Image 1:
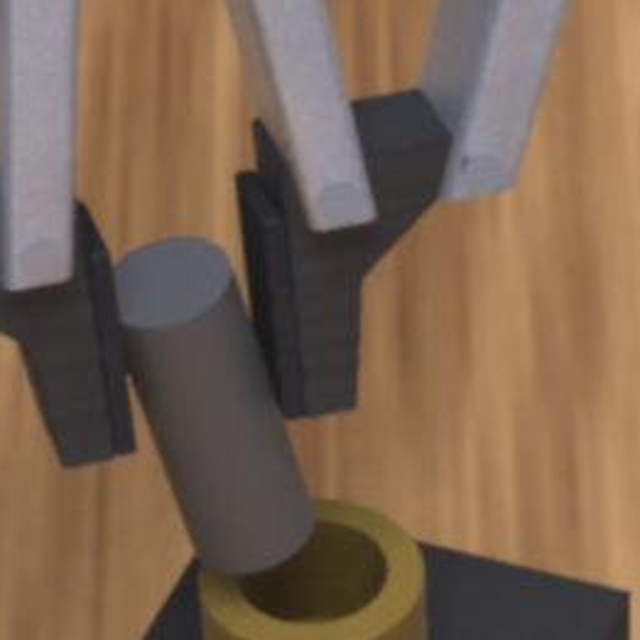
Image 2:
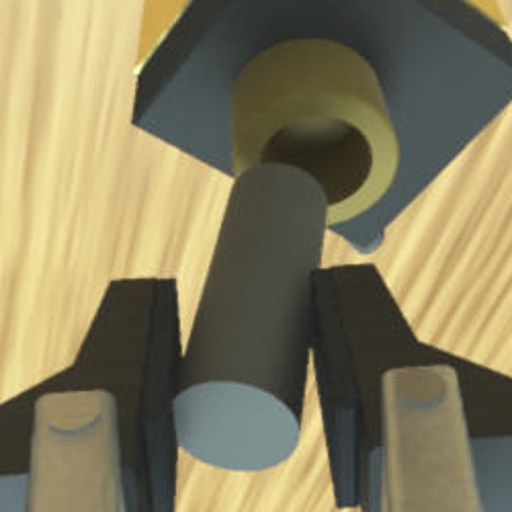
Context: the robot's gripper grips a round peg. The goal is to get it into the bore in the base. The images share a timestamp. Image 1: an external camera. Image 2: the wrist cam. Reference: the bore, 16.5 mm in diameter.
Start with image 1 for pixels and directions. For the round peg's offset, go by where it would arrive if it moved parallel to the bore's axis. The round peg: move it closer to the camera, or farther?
Farther
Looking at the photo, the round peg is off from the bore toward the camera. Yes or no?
Yes
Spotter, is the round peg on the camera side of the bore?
Yes
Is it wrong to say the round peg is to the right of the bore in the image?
Yes
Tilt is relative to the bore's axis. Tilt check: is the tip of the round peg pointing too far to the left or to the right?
right
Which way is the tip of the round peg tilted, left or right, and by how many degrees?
Right, 11.2 degrees
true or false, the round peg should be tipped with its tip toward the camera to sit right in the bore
true
